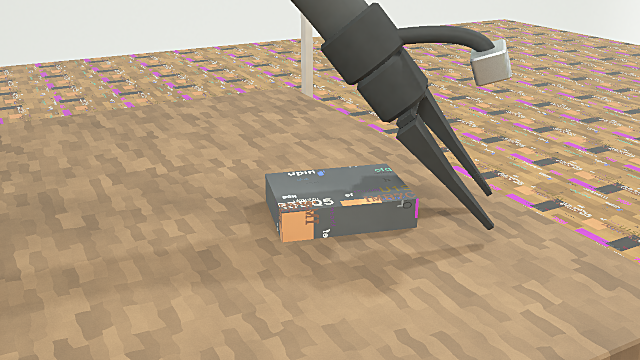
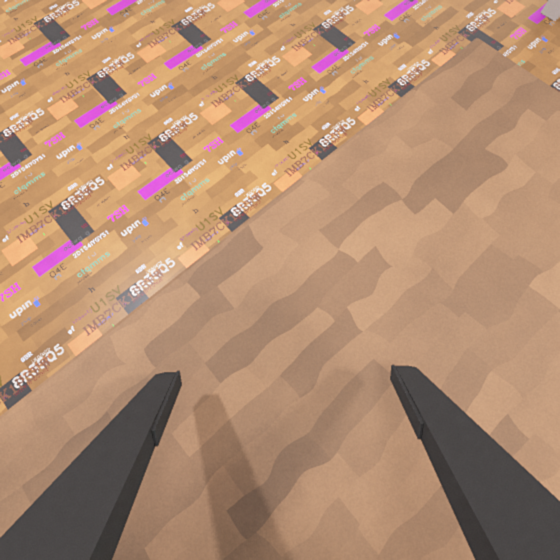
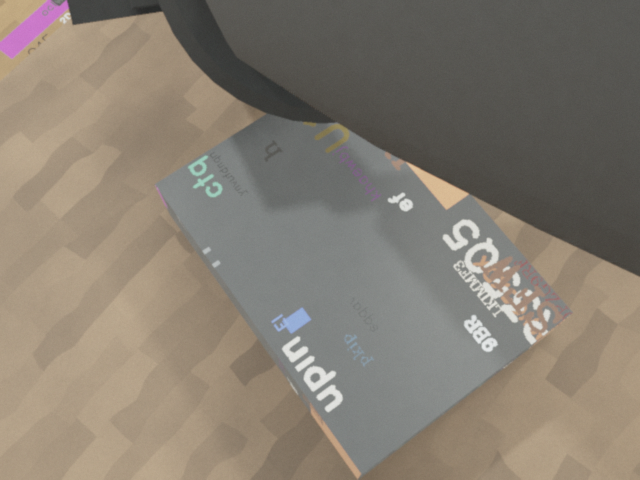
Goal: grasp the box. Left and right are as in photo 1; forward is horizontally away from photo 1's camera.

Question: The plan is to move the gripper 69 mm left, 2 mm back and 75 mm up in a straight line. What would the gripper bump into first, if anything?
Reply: Nothing
